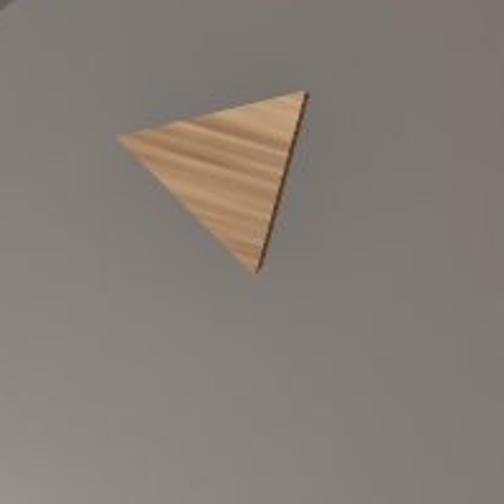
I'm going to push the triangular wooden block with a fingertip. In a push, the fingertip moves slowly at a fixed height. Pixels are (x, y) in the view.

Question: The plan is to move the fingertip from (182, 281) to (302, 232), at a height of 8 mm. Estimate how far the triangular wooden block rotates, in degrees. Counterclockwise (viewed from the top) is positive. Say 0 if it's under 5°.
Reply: 46
